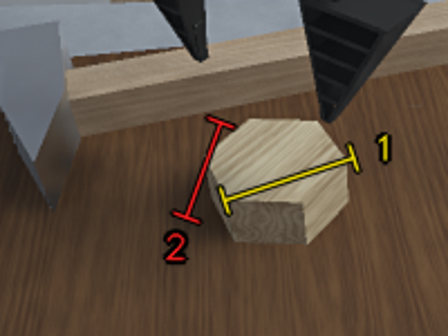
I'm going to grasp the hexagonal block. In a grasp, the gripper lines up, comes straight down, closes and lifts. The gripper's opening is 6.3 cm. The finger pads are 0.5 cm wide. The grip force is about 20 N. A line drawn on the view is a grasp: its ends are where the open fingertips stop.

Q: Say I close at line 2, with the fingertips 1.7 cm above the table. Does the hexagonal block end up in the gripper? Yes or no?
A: No
